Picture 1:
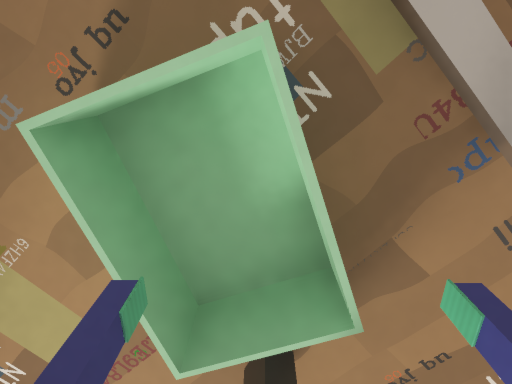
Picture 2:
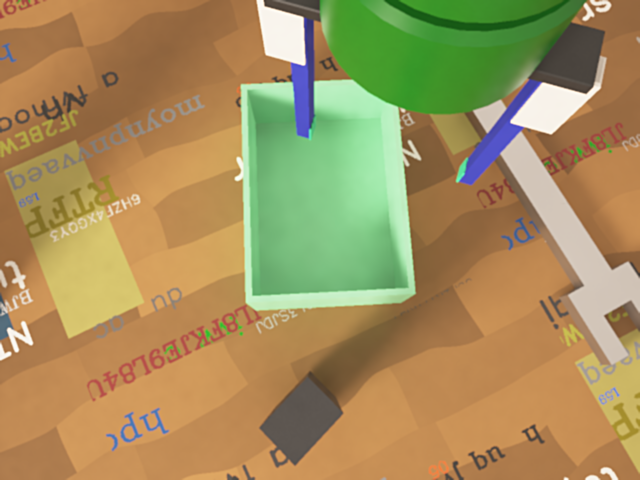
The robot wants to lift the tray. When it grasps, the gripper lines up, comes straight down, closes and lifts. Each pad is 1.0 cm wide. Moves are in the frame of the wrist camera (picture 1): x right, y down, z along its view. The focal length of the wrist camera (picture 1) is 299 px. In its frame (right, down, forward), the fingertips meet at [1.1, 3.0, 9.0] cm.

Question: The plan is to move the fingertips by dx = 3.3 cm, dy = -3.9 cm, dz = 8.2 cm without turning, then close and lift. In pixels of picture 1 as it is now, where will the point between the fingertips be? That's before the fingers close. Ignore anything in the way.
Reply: [332, 175]

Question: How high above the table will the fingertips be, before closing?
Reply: 1.9 cm

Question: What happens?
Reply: It's held firmly, and lifts cleanly.

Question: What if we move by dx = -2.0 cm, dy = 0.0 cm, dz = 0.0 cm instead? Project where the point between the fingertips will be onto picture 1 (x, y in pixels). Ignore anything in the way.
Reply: [228, 291]

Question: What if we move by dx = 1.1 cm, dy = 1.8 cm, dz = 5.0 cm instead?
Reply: [303, 294]

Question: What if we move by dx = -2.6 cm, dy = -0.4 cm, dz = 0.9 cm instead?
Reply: [210, 269]

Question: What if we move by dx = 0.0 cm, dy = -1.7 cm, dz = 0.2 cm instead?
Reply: [292, 235]
